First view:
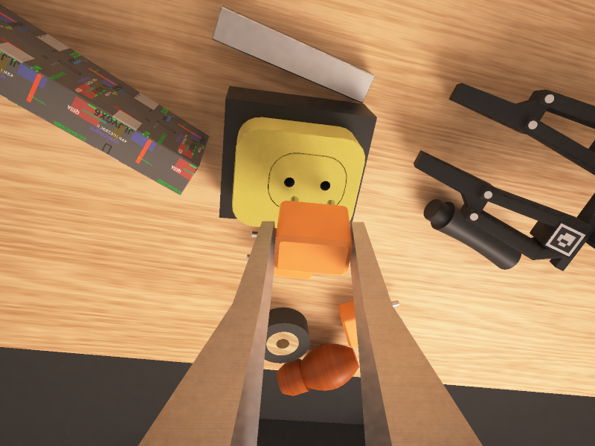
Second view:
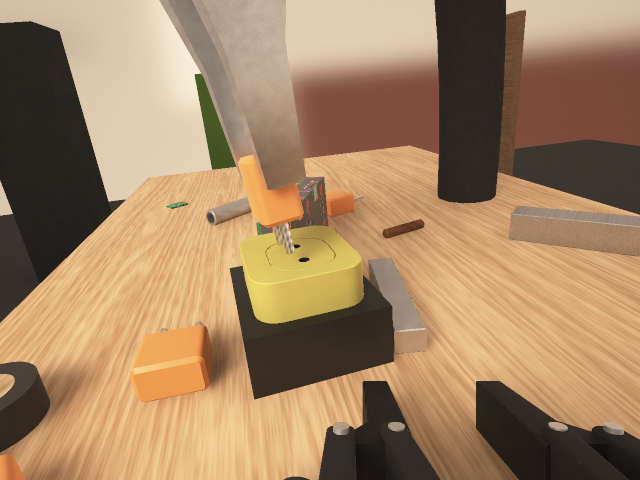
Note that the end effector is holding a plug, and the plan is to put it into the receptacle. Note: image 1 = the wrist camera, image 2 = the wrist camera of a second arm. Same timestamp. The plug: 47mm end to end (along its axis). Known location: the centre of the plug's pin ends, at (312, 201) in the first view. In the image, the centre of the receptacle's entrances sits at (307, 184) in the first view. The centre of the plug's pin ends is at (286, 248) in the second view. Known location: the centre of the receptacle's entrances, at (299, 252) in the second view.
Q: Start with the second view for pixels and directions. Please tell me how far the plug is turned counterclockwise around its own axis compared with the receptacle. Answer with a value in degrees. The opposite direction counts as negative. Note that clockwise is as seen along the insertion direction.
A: 3
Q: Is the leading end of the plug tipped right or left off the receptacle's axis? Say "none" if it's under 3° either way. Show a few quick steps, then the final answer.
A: Leading end at (286, 248)
20 mm back along its center line: (275, 209)
If it were straight, that would be at (281, 209)
The difference has a component of 5.4 px left
At about 2.12 px/mm, that's 5.4 / 2.12 = 2.5 mm
Its tail end leans asin(2.5 / 20) = 7° that way, so its leading end points right
Final answer: right
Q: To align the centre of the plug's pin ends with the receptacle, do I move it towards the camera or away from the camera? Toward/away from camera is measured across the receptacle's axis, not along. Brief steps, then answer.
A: The second view: leading end at (286, 248), receptacle at (299, 252)
The first view: leading end at (312, 201), receptacle at (307, 184)
Let g be the gap along the axis, d the offset away from the second view's camera, and s the offset to the right in the second view
s ≈ -6.3 mm
In the second view it looks 3.0 mm out along the axis: 0.92 g + 0.38 d + 0.01 s = 3.0
In the first view it looks 0.5 mm across the axis (right is positive): -0.85 d + 0.53 s = 0.5
Solving: g = 5.2 mm, d = -4.5 mm
Final answer: away
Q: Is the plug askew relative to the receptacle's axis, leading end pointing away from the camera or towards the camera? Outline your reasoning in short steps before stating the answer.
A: If it were straight, the plug would be seen about 68° from end-on
It's seen about 73° from end-on
Its tail end leans 73 - 68 = 5° away from the camera, so its leading end points towards the camera
Final answer: towards
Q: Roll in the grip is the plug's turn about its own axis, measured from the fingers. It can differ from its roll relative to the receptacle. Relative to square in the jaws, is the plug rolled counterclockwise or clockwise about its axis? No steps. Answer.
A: clockwise
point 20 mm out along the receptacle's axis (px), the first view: (311, 201)
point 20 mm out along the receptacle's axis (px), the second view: (295, 215)
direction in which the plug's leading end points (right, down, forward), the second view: [0.22, 0.93, 0.29]
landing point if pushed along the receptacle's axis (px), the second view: (287, 257)
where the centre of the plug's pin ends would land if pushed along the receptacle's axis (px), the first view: (311, 196)
